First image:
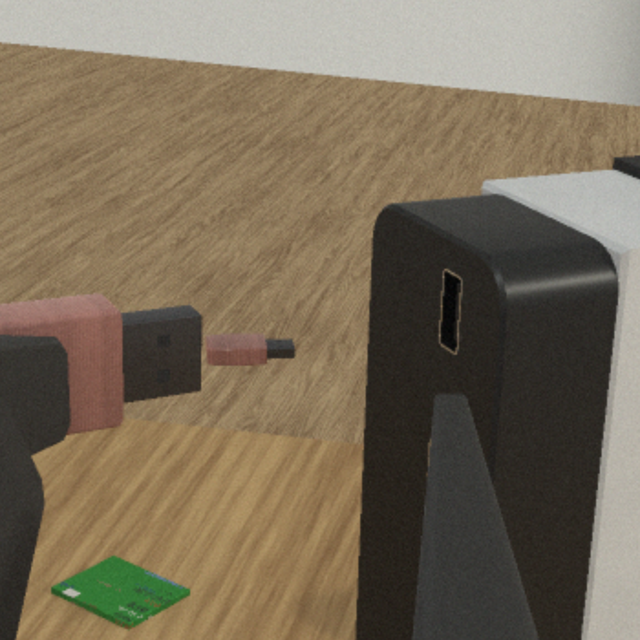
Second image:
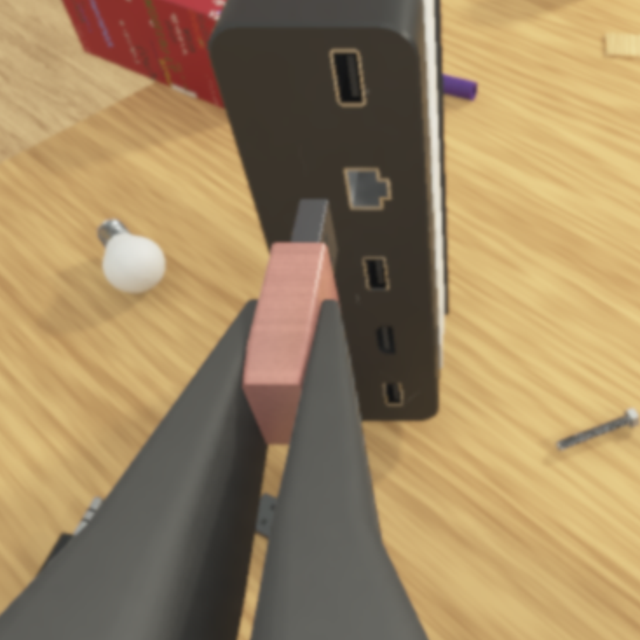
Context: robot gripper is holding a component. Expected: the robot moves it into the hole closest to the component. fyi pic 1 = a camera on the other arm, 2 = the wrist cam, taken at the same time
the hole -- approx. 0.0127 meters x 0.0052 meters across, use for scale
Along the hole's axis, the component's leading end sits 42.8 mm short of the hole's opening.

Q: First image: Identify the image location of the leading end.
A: (196, 347)

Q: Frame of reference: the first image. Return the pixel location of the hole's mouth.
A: (450, 311)

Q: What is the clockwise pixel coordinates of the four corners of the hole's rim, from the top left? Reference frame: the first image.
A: (444, 269), (461, 279), (456, 353), (440, 342)

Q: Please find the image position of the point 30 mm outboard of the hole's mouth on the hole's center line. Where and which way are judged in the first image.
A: (278, 336)

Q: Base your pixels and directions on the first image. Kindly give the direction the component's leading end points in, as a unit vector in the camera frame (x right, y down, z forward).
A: [0.82, -0.13, 0.56]

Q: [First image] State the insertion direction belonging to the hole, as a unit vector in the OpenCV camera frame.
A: [0.82, -0.13, 0.56]

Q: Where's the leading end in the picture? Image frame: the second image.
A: (319, 225)

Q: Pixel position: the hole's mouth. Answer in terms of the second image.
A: (348, 78)

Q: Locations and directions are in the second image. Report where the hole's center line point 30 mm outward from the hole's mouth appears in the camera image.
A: (330, 174)

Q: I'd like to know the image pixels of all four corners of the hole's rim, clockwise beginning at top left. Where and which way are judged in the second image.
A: (331, 51), (357, 51), (364, 104), (339, 104)

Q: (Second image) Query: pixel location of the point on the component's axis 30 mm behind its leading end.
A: (289, 377)

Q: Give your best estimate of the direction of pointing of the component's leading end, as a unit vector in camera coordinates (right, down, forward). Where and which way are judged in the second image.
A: [0.00, -0.74, 0.67]

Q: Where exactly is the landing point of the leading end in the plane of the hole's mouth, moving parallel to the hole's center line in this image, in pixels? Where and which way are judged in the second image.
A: (347, 78)

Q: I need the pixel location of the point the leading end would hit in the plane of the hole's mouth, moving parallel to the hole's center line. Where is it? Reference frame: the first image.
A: (450, 311)

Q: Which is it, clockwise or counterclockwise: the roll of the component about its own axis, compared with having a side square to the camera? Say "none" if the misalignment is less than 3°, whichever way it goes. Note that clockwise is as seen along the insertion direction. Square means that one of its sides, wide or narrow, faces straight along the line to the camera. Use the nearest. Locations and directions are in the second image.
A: counterclockwise
